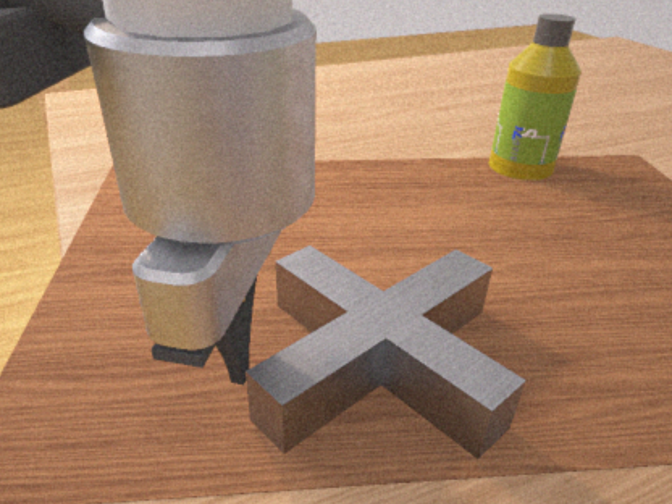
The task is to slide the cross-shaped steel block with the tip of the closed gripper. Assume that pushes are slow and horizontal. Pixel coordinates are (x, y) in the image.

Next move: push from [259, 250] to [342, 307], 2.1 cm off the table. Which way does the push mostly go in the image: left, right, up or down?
right

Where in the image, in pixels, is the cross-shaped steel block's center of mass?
[382, 337]

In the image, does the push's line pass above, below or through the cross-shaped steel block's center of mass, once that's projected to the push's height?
Through it

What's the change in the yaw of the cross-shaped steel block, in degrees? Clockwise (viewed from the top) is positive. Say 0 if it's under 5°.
0
